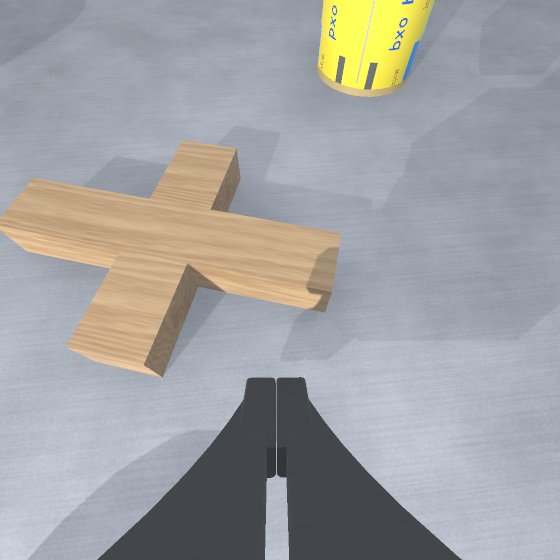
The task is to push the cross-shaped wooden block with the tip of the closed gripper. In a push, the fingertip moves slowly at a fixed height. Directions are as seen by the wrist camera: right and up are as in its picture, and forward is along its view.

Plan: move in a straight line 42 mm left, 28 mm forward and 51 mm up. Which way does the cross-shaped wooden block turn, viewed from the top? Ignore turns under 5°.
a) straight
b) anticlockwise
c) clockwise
a
